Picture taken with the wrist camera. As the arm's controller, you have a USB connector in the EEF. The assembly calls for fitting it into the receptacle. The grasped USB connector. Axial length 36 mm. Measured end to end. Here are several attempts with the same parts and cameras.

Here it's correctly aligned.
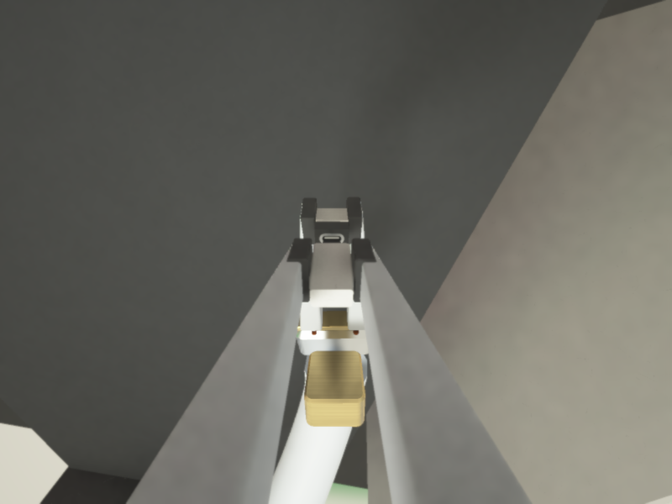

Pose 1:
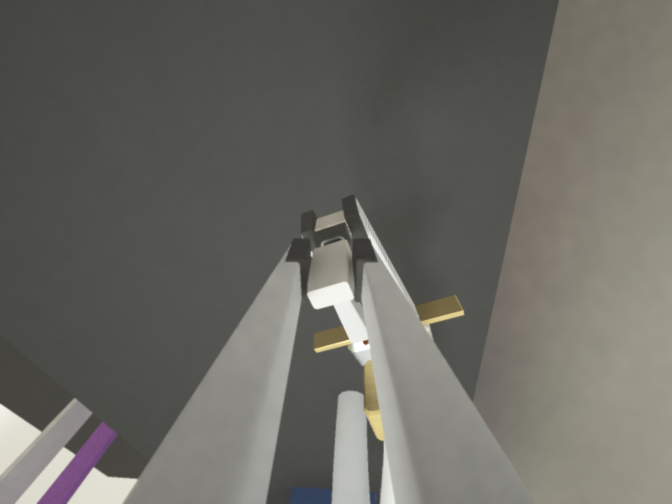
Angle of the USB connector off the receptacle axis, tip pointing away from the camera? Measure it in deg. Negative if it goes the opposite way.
0
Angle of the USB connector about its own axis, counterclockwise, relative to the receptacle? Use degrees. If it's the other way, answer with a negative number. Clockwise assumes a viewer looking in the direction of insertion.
0
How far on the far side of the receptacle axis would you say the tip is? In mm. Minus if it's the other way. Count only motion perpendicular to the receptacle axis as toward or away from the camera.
0.0
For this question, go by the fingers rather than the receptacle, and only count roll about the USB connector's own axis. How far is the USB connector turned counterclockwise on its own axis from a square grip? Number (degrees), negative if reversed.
+21
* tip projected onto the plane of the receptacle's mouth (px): [332, 243]

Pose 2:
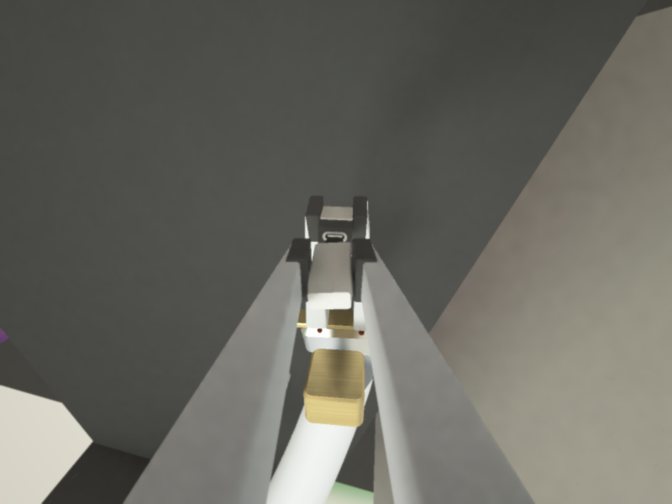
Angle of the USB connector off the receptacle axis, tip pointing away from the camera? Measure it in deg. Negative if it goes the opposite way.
-3
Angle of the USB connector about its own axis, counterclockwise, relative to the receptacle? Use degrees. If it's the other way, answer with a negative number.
+5
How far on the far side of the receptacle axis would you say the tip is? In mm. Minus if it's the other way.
-0.1
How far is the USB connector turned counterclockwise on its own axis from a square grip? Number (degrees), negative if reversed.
+5
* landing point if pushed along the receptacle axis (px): [334, 236]

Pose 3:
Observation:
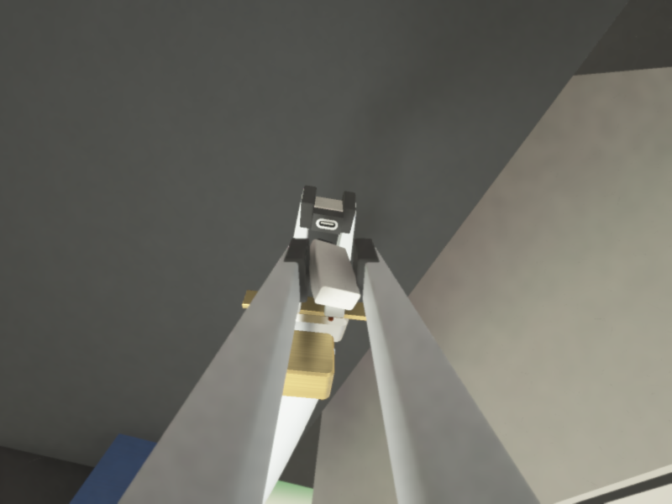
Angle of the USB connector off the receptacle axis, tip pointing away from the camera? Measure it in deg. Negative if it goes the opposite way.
0
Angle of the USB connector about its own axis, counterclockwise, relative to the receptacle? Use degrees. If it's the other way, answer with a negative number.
-14
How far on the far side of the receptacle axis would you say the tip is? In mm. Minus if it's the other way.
-1.3
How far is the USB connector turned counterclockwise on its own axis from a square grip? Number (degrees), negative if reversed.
-23
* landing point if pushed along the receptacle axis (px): [325, 221]
